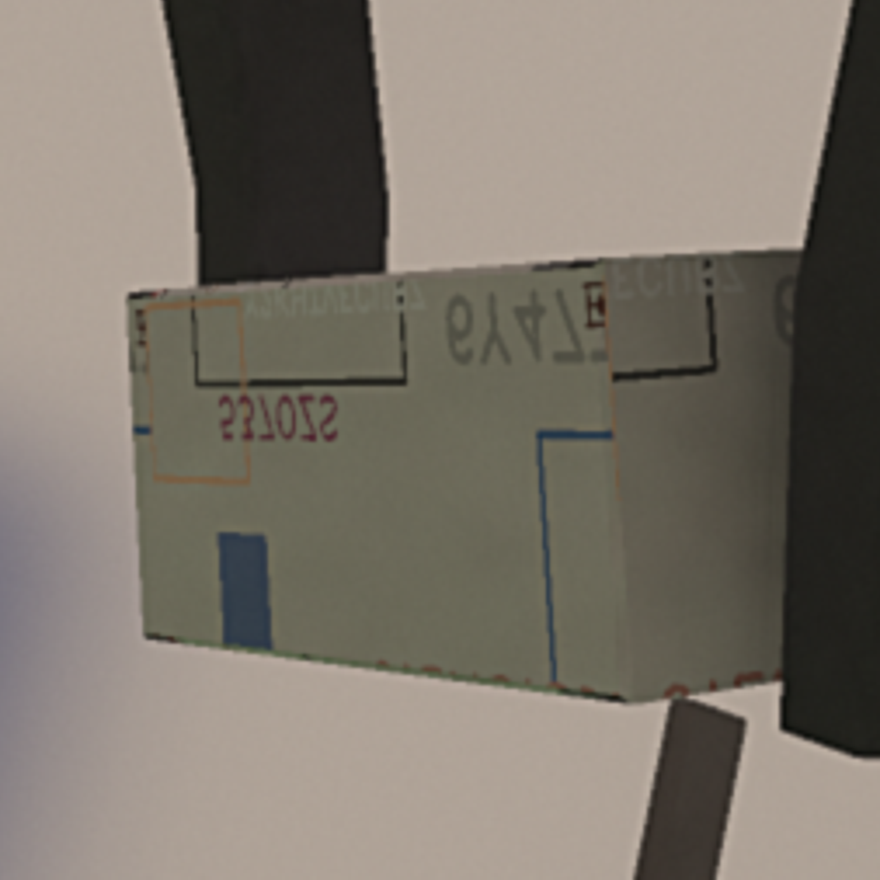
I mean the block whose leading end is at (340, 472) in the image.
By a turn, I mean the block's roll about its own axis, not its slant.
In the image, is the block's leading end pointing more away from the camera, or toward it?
toward
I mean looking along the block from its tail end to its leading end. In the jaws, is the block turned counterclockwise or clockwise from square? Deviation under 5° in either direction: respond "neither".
clockwise
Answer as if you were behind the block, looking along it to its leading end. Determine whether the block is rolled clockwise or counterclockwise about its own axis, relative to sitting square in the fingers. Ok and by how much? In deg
clockwise, 8°
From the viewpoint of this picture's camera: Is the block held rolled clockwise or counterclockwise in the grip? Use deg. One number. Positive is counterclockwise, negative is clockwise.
8
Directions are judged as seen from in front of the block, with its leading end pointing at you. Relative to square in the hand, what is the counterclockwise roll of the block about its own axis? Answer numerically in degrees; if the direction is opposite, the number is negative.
8
